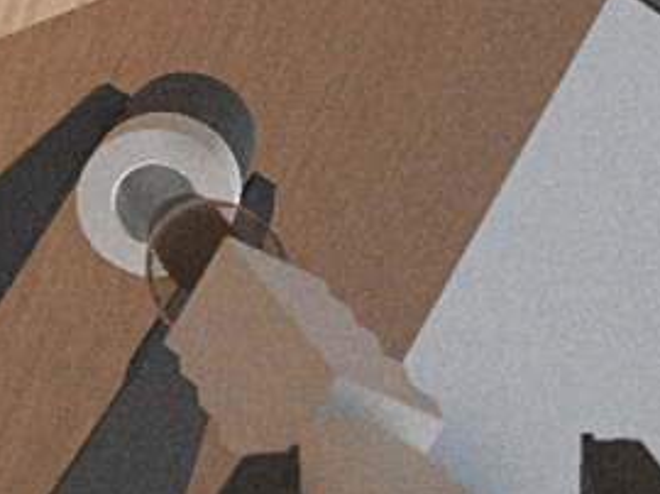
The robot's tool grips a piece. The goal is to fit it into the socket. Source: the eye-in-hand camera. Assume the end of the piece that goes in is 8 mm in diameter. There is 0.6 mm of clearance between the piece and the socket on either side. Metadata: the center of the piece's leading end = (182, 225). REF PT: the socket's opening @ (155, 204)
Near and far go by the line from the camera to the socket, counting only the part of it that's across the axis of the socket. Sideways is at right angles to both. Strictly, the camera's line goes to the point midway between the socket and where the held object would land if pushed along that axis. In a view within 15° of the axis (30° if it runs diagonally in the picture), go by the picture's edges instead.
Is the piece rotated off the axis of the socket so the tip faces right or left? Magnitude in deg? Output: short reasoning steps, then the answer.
Tip at (182, 225)
50 mm back along its center line: (353, 454)
If it were straight, that would be at (76, 485)
The difference has a component of 244.0 px right
At about 13.72 px/mm, that's 244.0 / 13.72 = 17.8 mm
Its back end leans asin(17.8 / 50) = 21° that way, so its tip points left
Answer: 21° left

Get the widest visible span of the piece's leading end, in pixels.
65

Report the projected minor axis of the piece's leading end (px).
57

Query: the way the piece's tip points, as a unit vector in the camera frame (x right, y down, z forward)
[-0.42, -0.23, 0.88]

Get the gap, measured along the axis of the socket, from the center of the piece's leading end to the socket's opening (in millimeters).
6.0

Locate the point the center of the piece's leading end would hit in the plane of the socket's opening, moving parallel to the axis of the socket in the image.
(190, 205)
